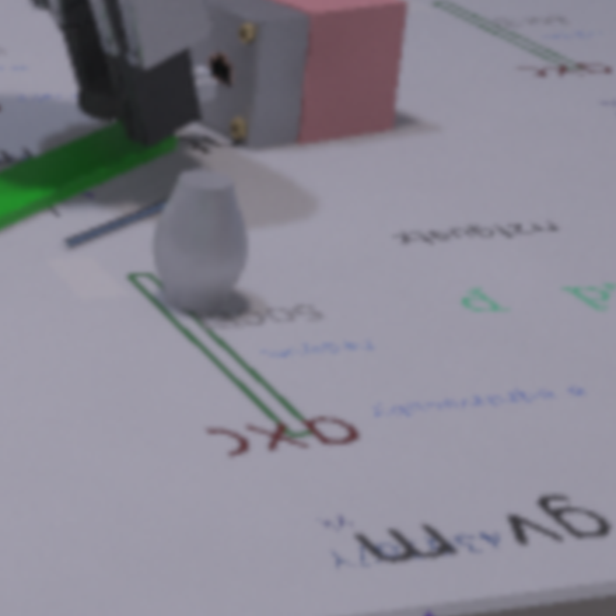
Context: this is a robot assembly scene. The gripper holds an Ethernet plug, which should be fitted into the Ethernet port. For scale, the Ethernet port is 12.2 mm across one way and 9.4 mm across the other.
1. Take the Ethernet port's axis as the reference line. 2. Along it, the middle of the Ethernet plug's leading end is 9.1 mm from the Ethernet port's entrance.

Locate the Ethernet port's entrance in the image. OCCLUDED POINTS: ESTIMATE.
(220, 70)
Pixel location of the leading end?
(205, 84)
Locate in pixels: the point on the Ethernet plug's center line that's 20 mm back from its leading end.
(157, 92)
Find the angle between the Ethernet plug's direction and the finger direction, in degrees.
70°
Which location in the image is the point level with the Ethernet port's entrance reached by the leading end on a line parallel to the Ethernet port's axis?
(227, 81)
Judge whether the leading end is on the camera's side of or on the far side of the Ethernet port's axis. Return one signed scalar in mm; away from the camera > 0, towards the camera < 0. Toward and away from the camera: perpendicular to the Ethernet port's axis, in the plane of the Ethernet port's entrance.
-3
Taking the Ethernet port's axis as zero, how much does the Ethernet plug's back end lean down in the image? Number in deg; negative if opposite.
+1
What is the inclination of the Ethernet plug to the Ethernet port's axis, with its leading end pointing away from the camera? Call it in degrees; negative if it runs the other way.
+1
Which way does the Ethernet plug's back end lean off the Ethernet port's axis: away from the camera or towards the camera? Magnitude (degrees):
Towards, 1°
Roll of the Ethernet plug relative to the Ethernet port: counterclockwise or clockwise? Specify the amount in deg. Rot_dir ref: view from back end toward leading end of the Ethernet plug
Hard to tell from this view: somewhere between 8° clockwise and 32° counterclockwise. A closer look or another angle would help.
